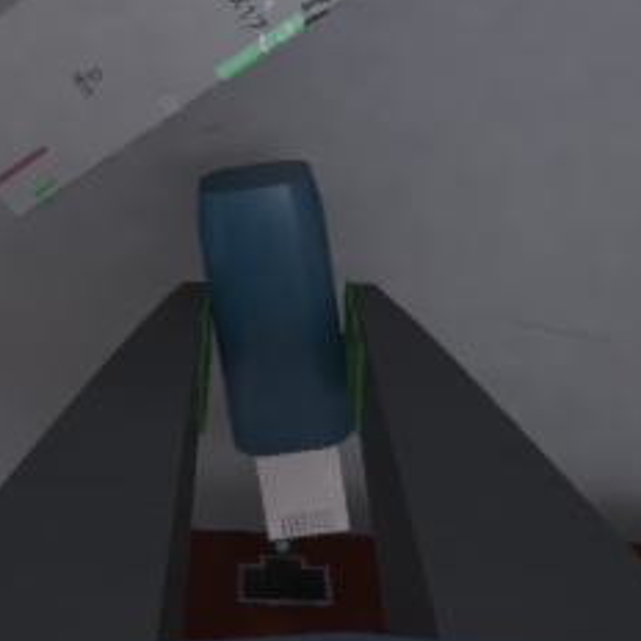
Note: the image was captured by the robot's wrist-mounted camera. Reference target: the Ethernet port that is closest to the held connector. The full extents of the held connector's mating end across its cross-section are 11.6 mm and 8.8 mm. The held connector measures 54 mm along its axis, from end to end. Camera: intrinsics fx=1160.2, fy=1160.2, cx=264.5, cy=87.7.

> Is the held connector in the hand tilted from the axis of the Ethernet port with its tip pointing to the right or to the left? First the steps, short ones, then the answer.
Tip at (308,522)
50 mm back along its center line: (258,200)
If it were straight, that would be at (331,200)
The difference has a component of 72.9 px to the left
At about 7.31 px/mm, that's 72.9 / 7.31 = 10.0 mm
Its back end leans asin(10.0 / 50) = 12° that way, so its tip points to the right
=> Right
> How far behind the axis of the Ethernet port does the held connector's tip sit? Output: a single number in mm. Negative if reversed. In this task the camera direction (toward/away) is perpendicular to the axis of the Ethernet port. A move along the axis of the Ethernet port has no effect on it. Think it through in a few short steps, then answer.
Tip at (308,522), Ethernet port at (284,583)
Gap along the axis ≈ 8.2 mm
Pushed straight in, it lands at (305,570)
Its miss has a component of 15.0 px away from the viewer
Scale that way ≈ 4.43 px/mm
Offset = 15.0 / 4.43 = 3.4 mm
=> 3.4
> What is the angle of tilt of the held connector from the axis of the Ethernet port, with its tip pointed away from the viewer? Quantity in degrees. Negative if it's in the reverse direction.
-1
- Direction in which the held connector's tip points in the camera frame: [0.15, 0.97, 0.22]
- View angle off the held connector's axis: 57 degrees
